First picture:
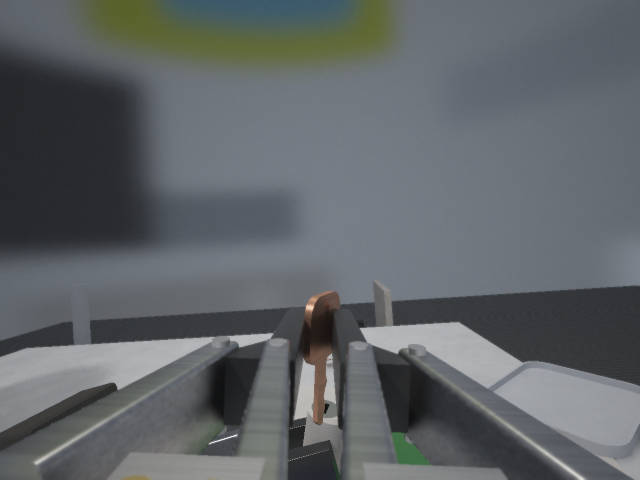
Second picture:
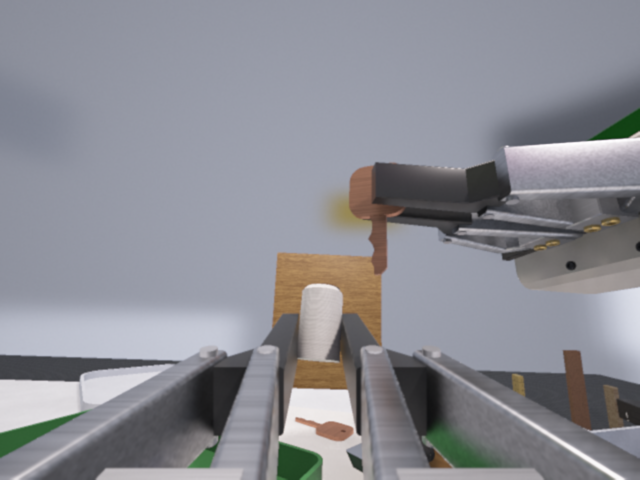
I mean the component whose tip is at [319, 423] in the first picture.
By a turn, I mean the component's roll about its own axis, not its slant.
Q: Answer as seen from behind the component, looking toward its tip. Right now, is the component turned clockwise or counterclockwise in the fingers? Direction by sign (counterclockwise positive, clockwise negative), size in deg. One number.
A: -26.5

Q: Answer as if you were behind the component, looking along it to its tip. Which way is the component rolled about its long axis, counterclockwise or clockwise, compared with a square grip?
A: Clockwise

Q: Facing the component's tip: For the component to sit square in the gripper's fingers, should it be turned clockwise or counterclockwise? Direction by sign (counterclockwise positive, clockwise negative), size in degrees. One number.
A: -26.5

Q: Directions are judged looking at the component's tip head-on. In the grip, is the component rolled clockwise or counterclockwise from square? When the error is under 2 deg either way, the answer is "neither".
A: Counterclockwise
